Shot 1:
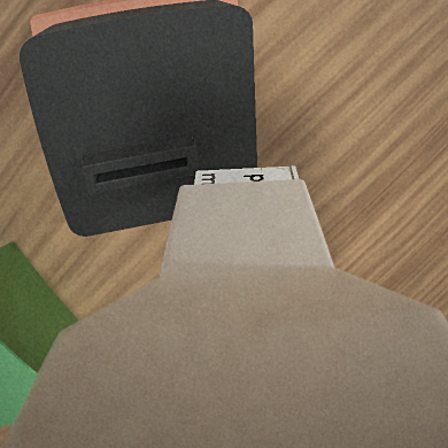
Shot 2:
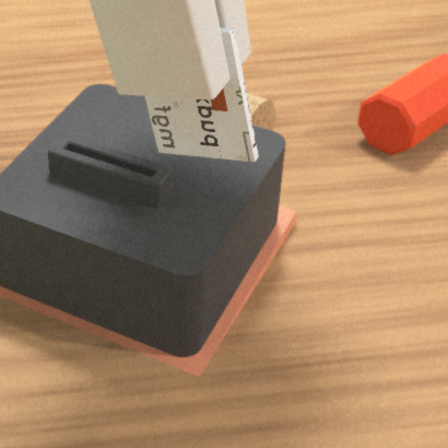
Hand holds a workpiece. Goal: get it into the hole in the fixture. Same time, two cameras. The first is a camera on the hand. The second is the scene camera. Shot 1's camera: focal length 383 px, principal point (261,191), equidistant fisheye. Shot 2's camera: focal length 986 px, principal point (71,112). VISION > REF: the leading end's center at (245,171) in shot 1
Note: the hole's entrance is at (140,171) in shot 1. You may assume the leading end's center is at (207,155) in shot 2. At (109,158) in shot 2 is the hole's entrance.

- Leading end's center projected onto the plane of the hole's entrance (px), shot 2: (205,189)
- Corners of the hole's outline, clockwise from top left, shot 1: (94,175), (186,158), (187,166), (96,184)
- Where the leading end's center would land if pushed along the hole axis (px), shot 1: (235,153)
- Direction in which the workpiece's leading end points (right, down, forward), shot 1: [-0.07, -0.55, 0.83]
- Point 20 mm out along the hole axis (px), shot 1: (144,215)
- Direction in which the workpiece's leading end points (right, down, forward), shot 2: [0.25, 0.85, 0.46]
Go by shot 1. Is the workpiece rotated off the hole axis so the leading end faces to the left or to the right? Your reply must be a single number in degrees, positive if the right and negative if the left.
14
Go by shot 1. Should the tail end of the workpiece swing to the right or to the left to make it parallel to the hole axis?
Right
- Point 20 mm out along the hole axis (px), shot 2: (108,90)
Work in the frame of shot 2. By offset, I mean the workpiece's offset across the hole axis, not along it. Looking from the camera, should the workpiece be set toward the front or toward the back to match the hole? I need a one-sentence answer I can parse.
It should be set toward the back.
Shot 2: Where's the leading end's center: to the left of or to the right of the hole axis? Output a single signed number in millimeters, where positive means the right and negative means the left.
22.8
